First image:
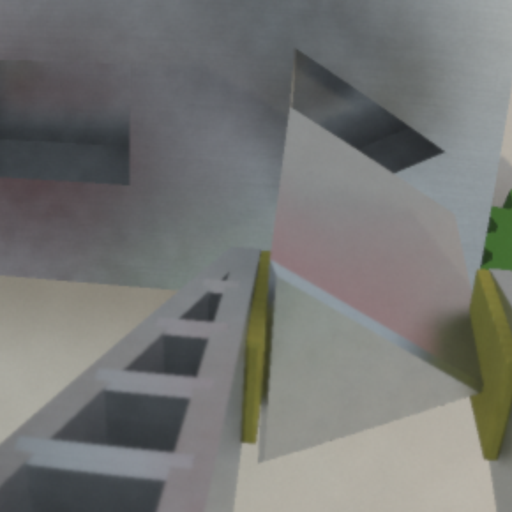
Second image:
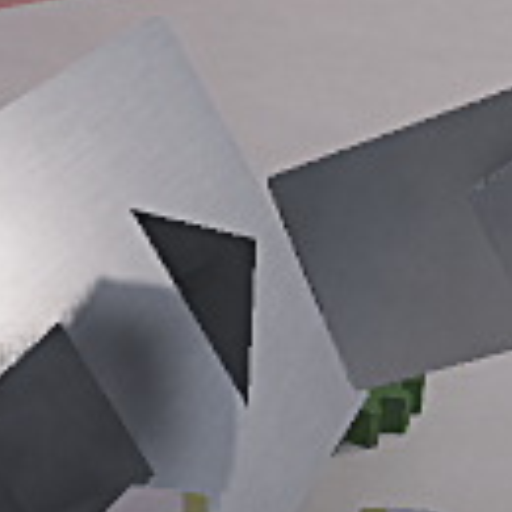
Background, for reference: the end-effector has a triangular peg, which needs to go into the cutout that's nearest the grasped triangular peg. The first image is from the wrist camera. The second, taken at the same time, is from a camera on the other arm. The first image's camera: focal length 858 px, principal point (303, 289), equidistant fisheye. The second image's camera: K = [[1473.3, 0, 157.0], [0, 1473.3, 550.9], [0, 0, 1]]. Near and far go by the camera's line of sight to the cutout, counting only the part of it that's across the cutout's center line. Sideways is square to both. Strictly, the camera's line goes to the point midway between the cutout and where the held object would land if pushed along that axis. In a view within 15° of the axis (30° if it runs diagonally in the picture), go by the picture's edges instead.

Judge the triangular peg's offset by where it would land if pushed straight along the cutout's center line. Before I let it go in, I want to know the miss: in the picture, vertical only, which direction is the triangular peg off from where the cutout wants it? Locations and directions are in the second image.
Down
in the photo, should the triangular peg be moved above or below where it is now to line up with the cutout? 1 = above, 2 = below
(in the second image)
1
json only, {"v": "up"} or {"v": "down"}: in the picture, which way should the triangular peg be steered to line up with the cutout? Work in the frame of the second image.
{"v": "up"}
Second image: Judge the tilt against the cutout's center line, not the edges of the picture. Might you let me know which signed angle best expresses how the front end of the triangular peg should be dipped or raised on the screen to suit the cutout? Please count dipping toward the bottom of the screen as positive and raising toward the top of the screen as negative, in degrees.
+7.0°
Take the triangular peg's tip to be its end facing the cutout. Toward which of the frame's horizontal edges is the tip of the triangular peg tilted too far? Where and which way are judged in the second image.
Toward the top edge
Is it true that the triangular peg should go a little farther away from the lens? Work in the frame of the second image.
No
